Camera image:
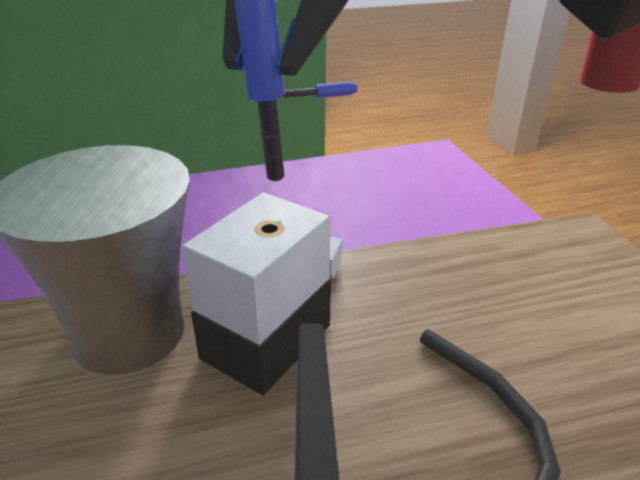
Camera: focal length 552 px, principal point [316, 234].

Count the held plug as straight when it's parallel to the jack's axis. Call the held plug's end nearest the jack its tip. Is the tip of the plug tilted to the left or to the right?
The tip is tilted to the right.

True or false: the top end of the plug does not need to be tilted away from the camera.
True

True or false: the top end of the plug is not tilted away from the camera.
False

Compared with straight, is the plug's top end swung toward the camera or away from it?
The top end is swung away from the camera.

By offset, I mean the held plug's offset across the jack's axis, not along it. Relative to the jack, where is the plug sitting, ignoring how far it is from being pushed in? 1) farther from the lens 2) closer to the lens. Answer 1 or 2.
2

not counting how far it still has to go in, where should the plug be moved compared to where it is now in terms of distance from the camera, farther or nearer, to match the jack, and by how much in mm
farther, 4.5 mm

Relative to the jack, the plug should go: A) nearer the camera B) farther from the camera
B

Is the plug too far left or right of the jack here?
right

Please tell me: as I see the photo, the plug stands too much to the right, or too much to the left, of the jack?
Too much to the right

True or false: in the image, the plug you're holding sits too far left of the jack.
False
